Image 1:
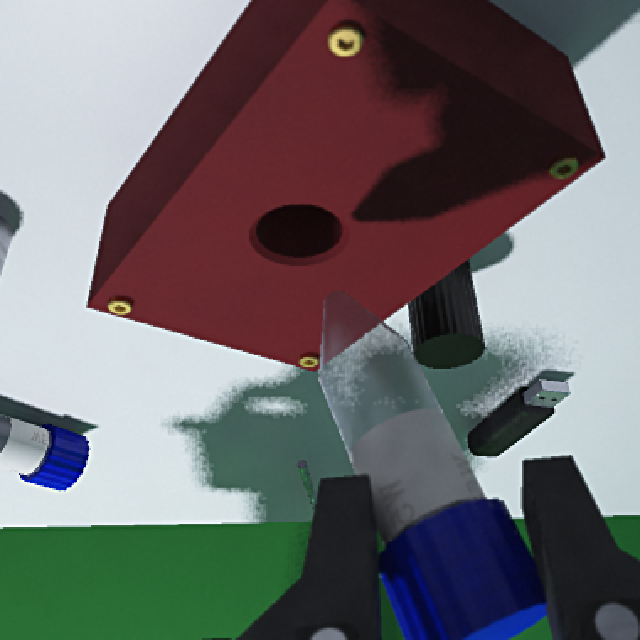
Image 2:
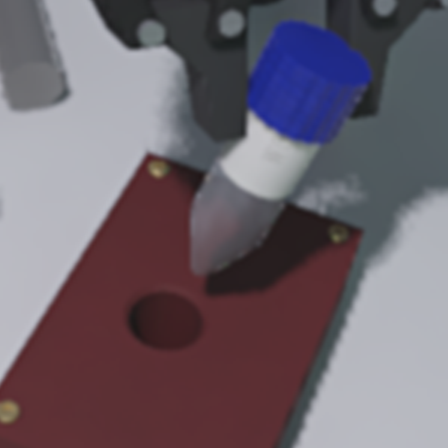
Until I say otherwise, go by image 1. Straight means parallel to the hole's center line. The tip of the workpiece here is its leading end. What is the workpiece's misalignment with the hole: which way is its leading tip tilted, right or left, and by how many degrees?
Left, 17.7 degrees
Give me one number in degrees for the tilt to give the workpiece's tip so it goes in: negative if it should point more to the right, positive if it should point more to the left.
-17.7°
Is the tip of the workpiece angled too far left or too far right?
Too far left
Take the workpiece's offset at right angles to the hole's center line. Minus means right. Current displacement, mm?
-6 mm
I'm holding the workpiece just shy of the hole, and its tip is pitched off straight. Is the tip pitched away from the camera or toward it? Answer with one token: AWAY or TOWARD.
AWAY
